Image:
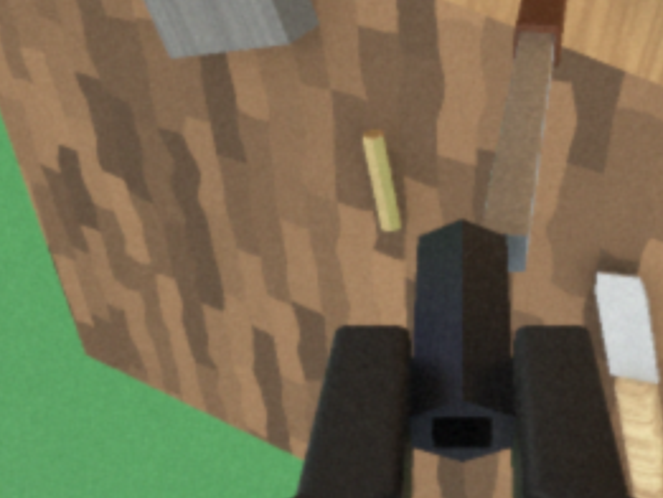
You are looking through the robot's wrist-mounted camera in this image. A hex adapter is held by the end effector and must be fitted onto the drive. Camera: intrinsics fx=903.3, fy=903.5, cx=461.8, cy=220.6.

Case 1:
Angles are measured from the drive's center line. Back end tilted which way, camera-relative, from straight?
Away from the camera.
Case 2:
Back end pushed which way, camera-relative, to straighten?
Toward the camera.
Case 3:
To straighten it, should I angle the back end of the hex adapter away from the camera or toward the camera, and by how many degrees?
Toward the camera, 8 degrees
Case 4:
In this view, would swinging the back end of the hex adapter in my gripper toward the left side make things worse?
No
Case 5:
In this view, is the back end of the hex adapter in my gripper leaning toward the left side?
No
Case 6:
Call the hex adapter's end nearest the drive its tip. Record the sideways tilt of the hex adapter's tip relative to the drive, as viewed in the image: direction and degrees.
Left, 9°
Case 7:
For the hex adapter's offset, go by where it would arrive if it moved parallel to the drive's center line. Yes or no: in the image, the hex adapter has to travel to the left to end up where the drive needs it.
No
